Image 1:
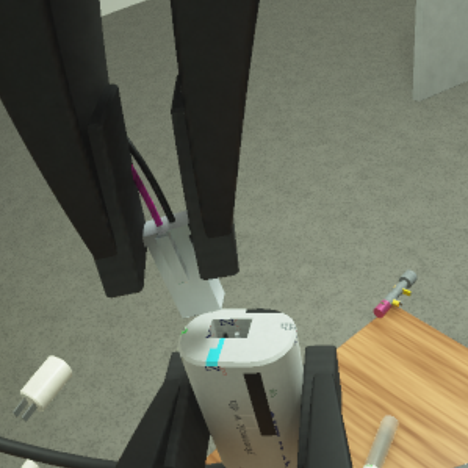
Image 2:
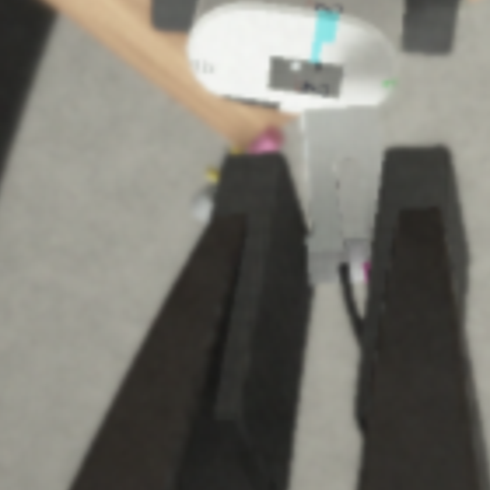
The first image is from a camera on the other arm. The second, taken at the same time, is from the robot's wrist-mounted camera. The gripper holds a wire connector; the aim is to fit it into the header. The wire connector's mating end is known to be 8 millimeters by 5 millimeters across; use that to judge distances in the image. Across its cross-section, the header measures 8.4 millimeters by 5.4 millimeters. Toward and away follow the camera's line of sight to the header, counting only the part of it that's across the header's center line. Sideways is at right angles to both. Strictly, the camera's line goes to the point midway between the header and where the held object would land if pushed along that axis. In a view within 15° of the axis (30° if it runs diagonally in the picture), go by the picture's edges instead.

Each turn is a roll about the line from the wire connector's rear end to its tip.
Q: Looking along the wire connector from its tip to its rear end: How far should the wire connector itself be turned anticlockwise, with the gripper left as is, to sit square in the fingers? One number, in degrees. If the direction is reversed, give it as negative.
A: -11
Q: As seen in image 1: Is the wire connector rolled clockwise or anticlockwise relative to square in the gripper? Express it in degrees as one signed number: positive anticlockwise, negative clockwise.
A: -11
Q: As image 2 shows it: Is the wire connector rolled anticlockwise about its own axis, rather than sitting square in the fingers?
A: no
